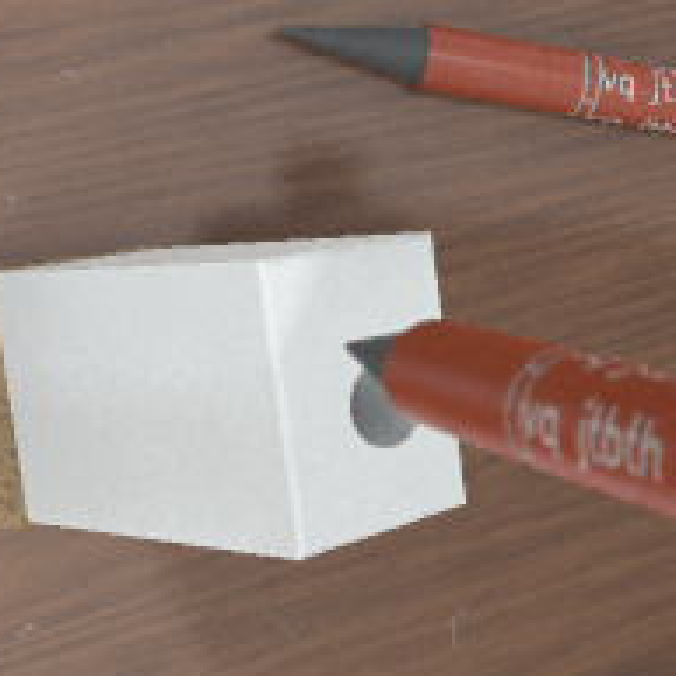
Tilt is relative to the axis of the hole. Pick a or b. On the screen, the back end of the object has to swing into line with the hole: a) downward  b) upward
b
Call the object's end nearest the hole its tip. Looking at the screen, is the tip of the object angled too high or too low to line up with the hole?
Too high
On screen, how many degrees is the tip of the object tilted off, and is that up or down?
7°, up
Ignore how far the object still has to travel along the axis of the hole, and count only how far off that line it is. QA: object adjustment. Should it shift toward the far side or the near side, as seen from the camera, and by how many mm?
Far side, 17 mm
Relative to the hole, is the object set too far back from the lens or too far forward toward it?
Too far forward toward the lens, 17 mm.
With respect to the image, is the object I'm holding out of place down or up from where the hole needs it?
up
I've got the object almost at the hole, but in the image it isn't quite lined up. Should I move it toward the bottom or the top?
bottom
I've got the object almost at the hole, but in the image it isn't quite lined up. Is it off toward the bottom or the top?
top
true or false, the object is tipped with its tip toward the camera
false
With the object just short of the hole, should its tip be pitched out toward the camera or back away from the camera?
Out toward the camera
